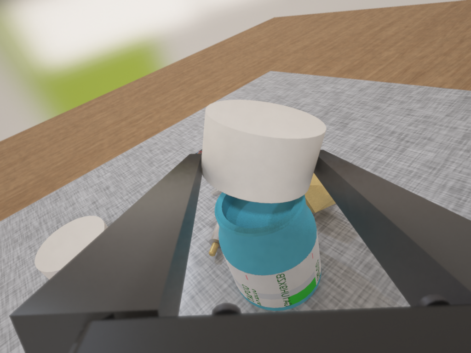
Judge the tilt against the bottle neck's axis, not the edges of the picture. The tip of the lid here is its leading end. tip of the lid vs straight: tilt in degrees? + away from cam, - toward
-7°
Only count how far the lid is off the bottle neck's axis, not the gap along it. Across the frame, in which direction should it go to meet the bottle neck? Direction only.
left
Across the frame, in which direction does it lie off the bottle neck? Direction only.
right
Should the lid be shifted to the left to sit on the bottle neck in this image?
Yes
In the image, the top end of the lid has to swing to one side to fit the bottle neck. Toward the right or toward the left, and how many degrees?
Toward the left, 22°
